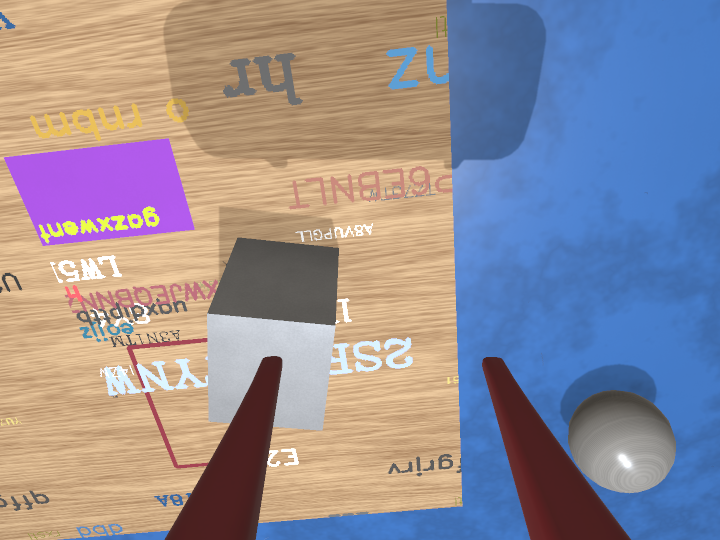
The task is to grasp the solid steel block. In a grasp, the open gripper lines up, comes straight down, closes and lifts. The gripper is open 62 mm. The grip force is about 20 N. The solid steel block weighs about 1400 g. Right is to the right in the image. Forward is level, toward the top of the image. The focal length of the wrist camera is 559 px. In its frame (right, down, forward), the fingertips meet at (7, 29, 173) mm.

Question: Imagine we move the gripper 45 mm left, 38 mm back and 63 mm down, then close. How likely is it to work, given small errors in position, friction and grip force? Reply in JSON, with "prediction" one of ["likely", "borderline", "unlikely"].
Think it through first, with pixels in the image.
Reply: Open fingertips: (202, 339) and (343, 340)
Their height above the table: 42 mm
Way in: clear.
The fingers overlap it by 23 mm from their tips.
Width at the pads: 49 mm
Once gripped, the pads press on it about 5° from head-on.
Weight: about 1400 g
Center of mass: (277, 329), 1 mm horizontally from the middle of where it's gripped
The pads can hold that.
Answer: {"prediction": "likely"}
